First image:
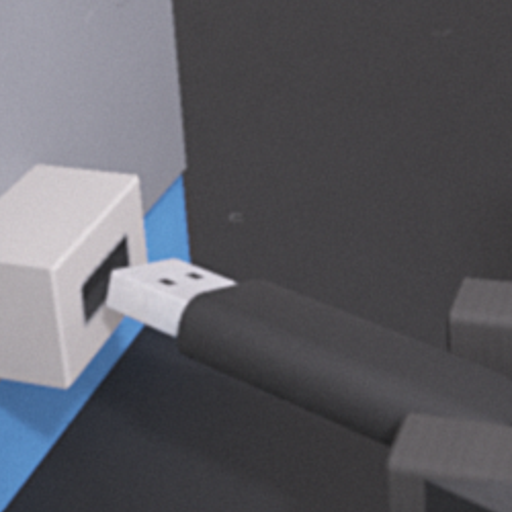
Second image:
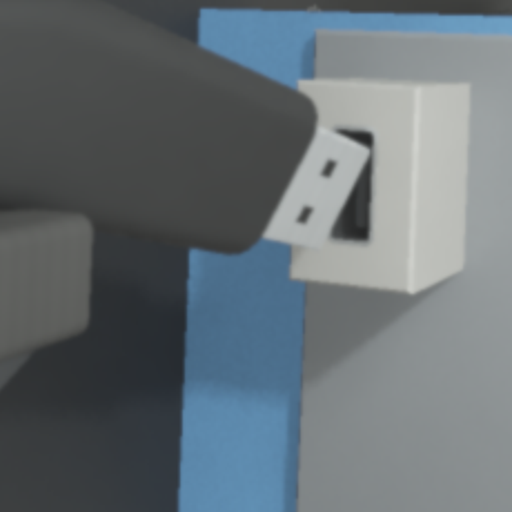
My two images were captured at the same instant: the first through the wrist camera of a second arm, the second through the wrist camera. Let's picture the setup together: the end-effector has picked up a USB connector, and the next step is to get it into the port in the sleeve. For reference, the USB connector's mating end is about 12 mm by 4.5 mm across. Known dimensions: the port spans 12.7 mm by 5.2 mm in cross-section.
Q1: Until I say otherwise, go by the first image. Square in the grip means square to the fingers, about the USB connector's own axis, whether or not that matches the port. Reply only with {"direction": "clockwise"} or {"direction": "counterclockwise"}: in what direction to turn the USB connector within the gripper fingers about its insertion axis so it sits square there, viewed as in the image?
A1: {"direction": "counterclockwise"}
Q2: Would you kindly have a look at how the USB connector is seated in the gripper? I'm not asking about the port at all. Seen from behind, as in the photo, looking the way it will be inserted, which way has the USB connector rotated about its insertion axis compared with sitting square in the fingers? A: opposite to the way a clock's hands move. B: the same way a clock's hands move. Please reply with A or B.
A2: B
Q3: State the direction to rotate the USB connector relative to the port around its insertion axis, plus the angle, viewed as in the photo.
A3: counterclockwise, 19°
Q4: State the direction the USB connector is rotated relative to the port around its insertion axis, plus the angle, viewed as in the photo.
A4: clockwise, 19°
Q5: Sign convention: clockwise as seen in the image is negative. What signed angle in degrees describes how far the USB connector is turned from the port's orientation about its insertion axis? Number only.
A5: -19
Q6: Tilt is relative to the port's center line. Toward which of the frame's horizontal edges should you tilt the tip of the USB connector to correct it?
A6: Toward the bottom edge
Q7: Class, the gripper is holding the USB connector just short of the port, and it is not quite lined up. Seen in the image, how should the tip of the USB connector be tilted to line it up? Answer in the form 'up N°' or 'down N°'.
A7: down 12°
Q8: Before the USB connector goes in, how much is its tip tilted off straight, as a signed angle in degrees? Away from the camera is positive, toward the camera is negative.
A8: +12°
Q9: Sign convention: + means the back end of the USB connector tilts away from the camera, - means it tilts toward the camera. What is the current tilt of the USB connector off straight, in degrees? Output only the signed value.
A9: -12
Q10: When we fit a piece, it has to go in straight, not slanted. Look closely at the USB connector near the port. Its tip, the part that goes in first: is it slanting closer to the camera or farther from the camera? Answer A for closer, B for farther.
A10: B
